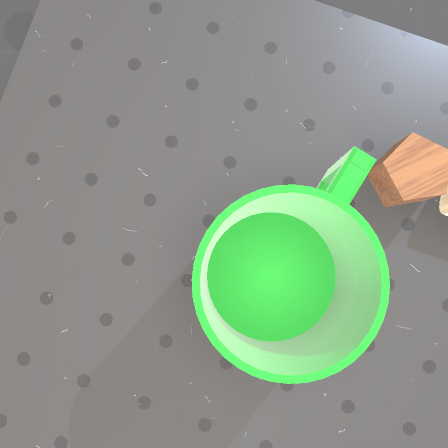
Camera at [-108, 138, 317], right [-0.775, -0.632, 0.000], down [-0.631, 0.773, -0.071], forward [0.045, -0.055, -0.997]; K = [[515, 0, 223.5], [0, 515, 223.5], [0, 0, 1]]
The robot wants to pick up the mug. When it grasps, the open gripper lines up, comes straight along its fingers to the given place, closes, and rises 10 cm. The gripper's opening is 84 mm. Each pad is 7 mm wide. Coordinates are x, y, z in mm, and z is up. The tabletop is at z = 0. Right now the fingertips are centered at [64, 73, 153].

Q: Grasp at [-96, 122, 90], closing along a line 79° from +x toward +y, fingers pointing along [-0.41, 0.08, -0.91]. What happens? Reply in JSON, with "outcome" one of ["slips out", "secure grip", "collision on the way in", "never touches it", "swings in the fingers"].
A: {"outcome": "slips out"}

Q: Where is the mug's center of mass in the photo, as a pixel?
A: [283, 268]
